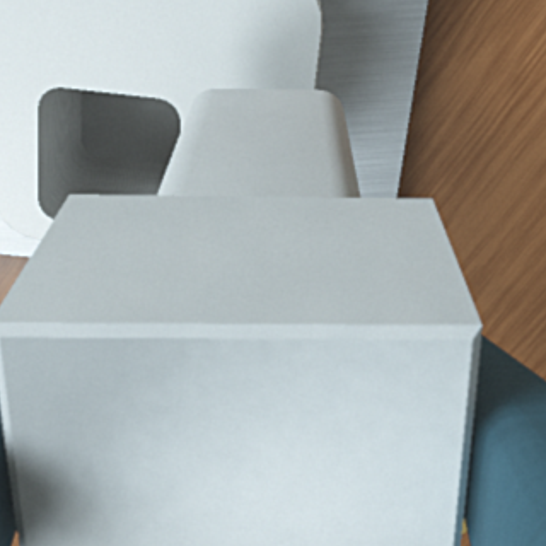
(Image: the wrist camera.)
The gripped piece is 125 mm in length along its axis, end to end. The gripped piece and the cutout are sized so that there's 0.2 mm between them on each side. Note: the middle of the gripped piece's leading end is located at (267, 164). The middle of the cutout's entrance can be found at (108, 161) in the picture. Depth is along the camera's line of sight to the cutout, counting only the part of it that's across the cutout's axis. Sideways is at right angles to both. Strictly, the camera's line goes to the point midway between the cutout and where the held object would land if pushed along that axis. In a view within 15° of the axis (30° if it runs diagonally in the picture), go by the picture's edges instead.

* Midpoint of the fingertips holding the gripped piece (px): (251, 365)
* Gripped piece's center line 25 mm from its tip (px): (264, 202)
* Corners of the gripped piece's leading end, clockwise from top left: (189, 87), (345, 90), (340, 235), (194, 233)
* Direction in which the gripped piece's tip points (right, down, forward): [-0.04, -0.41, 0.91]
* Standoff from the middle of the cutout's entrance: 21 mm
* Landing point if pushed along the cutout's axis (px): (269, 137)
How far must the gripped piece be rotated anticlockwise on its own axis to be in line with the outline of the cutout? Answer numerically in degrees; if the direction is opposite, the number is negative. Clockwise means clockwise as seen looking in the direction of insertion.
-6
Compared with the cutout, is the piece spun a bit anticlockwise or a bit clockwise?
anticlockwise
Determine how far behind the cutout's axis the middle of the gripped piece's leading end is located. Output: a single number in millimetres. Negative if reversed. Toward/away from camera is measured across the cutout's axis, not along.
-19
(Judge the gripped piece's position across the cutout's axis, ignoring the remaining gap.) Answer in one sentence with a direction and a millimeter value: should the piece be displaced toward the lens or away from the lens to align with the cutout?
It should be displaced 19 mm away from the lens.
